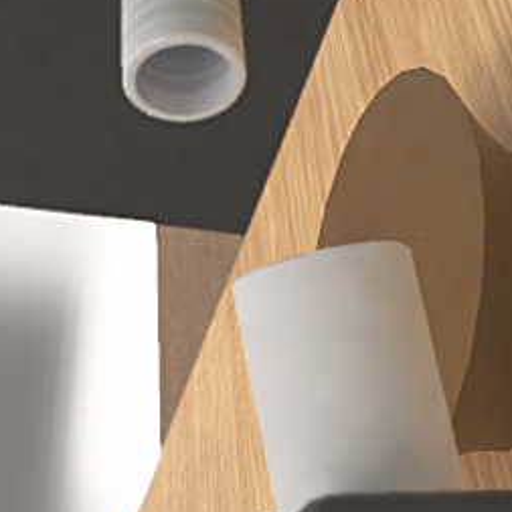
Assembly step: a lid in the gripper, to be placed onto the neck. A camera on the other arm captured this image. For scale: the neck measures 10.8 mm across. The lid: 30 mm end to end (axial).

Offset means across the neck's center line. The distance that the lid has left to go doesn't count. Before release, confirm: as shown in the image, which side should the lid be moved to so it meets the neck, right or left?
Left

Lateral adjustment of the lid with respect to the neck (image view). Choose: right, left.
Left

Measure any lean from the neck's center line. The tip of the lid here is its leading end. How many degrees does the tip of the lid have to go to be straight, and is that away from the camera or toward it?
22°, away from the camera

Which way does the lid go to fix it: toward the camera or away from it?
Toward the camera, 2.1 mm.

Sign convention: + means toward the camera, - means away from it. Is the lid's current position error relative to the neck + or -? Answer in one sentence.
The error is -.

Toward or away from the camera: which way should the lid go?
Toward the camera

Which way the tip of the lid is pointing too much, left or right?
It points too much to the left.

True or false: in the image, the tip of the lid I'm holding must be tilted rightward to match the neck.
True

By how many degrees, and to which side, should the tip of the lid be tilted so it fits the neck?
6° to the right
